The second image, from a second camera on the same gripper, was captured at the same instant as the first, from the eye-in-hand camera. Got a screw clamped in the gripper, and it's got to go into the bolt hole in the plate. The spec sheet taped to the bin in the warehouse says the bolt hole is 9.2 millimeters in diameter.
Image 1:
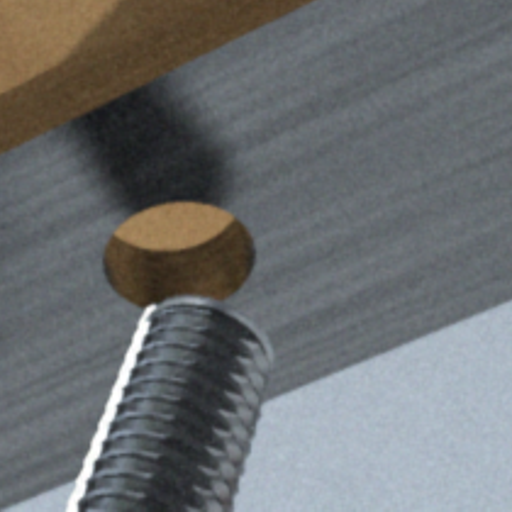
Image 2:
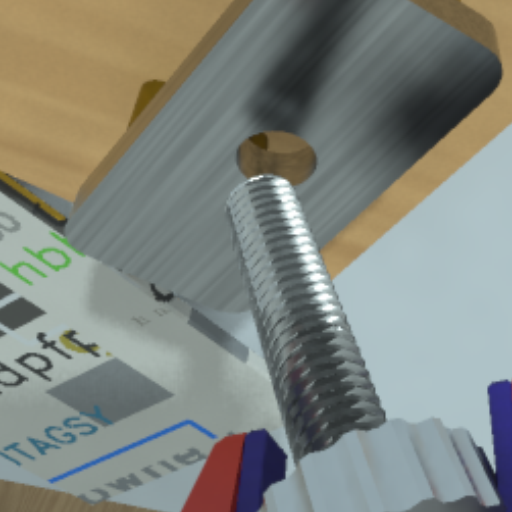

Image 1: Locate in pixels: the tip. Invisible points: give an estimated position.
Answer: (208,343)
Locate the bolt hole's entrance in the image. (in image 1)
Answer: (179,259)
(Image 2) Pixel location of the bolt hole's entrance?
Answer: (276,160)
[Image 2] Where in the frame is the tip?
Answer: (260,203)
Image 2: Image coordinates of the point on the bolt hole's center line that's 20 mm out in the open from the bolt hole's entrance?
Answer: (254,321)
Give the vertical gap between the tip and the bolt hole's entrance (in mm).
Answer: 6.2
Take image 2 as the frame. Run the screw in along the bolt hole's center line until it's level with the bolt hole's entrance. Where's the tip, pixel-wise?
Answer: (266,159)
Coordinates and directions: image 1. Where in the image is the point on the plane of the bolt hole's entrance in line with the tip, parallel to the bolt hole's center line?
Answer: (195,265)
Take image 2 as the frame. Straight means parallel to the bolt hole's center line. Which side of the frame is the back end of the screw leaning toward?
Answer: Right
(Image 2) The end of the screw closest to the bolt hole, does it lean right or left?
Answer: It leans left.
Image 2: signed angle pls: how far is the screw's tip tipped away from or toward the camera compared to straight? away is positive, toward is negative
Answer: +12°
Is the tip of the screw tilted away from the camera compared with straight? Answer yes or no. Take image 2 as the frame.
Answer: yes
